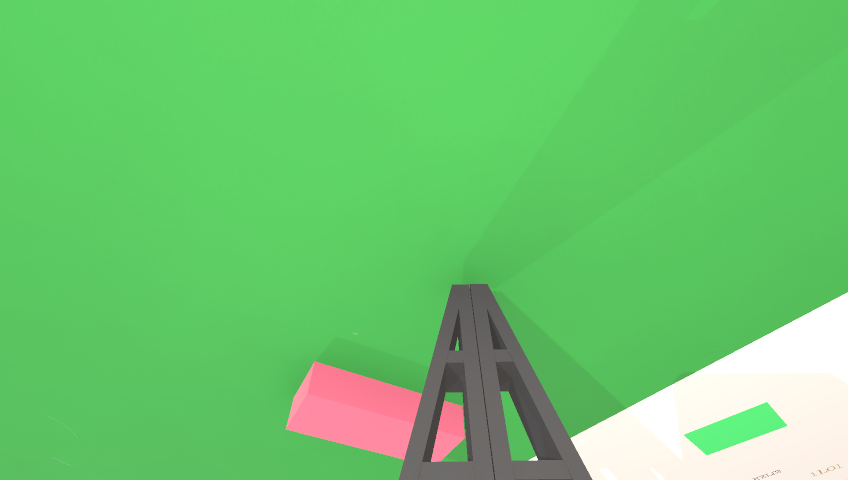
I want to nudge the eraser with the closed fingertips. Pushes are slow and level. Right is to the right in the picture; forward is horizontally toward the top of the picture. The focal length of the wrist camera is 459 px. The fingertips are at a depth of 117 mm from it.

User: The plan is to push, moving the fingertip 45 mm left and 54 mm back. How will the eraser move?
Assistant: It slides, and turns counterclockwise by about 45° (seen from above).

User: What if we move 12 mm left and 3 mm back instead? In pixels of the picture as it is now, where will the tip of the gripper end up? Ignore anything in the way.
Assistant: (421, 306)

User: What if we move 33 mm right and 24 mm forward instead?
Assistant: (621, 218)

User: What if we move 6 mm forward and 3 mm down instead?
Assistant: (469, 272)

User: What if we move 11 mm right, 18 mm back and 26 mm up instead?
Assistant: (522, 432)
